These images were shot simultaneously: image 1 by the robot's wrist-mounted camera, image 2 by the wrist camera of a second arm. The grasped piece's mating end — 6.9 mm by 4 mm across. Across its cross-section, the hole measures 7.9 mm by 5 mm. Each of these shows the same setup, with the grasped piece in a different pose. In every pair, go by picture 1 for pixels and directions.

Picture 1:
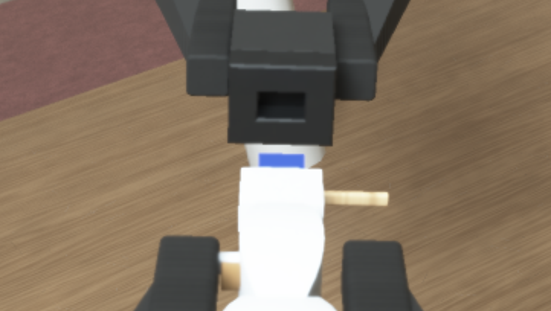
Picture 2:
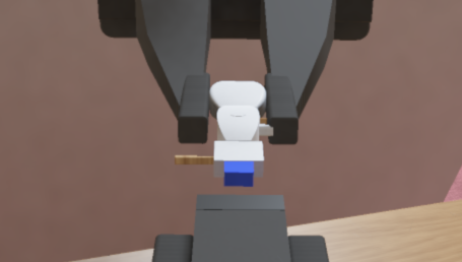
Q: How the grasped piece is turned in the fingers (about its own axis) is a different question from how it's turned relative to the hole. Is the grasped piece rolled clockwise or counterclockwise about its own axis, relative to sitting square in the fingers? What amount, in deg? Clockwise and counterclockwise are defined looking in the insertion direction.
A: 0°

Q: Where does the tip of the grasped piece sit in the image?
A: (281, 164)

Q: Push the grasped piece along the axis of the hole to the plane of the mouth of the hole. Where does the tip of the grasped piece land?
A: (281, 106)

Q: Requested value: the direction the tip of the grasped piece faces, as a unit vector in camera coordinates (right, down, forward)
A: [-0.02, -0.35, 0.94]

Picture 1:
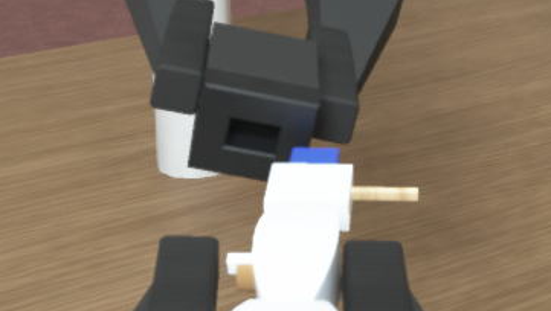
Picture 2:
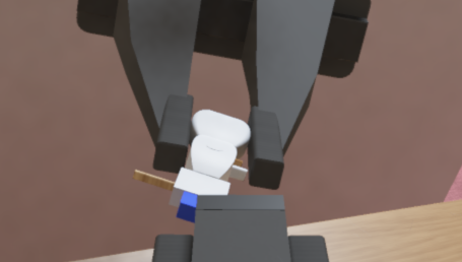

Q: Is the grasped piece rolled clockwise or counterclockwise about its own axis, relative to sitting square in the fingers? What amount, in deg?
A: 6° counterclockwise

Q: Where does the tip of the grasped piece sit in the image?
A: (316, 158)

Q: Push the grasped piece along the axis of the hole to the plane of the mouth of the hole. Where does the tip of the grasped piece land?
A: (316, 148)

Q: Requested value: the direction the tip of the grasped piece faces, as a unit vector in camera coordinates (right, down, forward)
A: [0.11, -0.39, 0.91]

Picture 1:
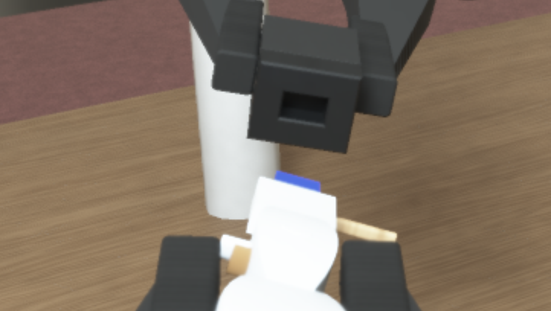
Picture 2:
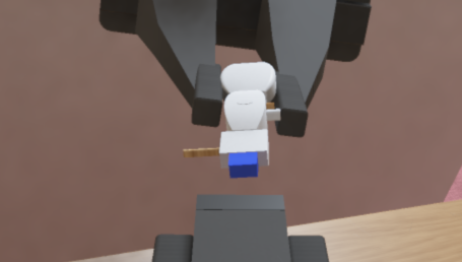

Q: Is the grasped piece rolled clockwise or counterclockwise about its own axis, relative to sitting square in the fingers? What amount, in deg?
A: 14° clockwise

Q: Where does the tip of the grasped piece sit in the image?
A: (294, 187)

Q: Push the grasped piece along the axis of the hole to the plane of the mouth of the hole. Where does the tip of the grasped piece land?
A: (295, 116)

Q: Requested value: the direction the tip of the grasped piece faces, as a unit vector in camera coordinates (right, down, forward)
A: [0.03, -0.20, 0.98]

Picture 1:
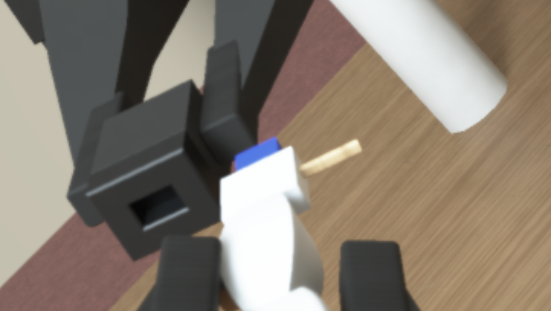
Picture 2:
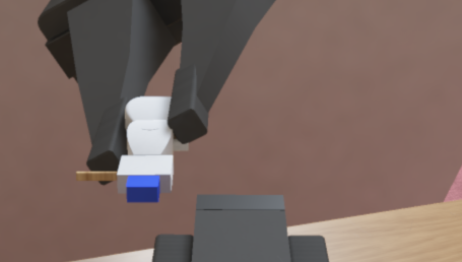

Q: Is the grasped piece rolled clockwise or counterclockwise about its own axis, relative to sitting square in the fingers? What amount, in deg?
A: 30° counterclockwise

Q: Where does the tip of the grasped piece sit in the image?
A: (261, 155)

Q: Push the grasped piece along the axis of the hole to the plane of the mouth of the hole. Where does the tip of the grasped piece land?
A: (261, 135)

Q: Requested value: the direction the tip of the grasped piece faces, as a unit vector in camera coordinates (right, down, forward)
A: [-0.08, -0.41, 0.91]
